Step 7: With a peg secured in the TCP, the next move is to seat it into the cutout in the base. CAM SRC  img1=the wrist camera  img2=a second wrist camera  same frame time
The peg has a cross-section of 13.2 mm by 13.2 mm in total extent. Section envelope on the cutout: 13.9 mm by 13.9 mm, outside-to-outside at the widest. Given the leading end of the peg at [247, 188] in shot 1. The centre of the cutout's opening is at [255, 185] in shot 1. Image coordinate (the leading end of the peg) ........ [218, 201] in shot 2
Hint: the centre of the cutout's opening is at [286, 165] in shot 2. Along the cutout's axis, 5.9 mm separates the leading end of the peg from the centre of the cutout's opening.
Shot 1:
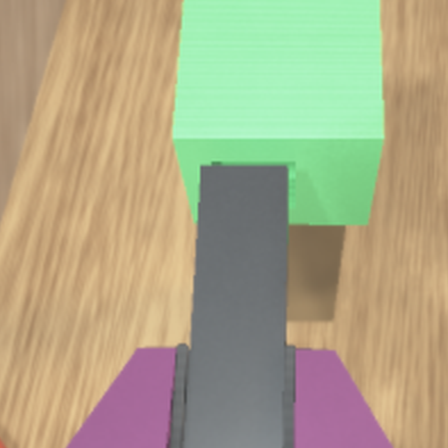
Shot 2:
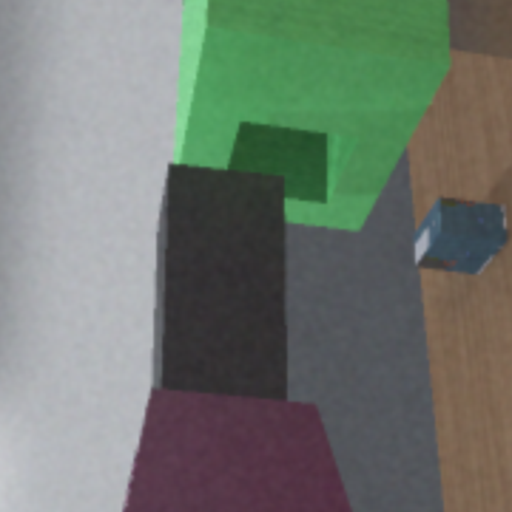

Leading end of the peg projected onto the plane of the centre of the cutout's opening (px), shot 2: [220, 159]
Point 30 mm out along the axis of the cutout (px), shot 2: [282, 393]
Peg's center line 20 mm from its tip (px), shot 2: [216, 355]
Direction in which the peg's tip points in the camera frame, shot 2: [0.00, -0.95, 0.32]
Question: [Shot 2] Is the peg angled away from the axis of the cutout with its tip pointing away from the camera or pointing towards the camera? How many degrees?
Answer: 0 deg
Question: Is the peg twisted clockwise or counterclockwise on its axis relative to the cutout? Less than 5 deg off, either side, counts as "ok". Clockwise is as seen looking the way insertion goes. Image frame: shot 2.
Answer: ok
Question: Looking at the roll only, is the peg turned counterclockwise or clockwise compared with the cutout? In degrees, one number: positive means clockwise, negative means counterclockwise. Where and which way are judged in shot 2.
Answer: 0
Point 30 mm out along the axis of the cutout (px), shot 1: [249, 348]
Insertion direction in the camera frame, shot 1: [0.02, -0.94, 0.33]
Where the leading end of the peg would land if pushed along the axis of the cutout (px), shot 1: [248, 157]
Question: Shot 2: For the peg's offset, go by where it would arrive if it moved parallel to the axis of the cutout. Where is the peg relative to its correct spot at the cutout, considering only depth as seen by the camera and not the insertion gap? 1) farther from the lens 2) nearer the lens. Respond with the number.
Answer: 2
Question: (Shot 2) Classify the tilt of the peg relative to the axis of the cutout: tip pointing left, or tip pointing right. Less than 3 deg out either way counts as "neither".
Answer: neither
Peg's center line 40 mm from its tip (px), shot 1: [237, 435]
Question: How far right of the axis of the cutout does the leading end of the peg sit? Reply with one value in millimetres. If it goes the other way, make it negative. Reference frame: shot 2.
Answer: -8
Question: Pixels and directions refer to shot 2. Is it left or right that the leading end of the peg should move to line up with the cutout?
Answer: Right
